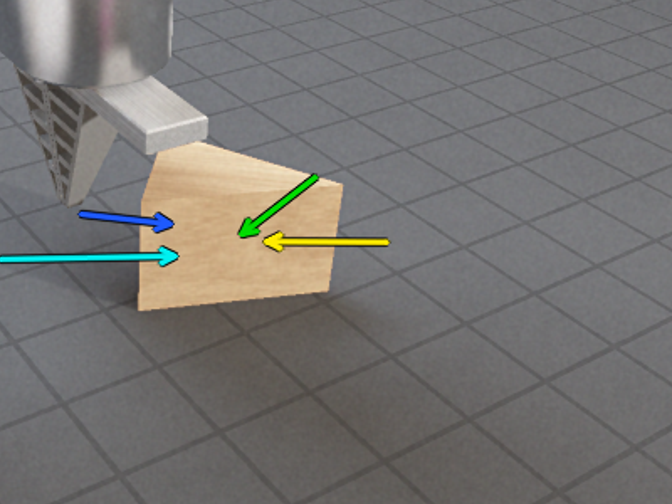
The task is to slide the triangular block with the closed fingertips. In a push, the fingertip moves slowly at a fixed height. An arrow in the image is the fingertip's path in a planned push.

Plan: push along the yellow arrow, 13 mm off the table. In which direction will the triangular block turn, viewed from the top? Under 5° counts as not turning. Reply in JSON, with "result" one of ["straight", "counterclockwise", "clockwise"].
{"result": "clockwise"}
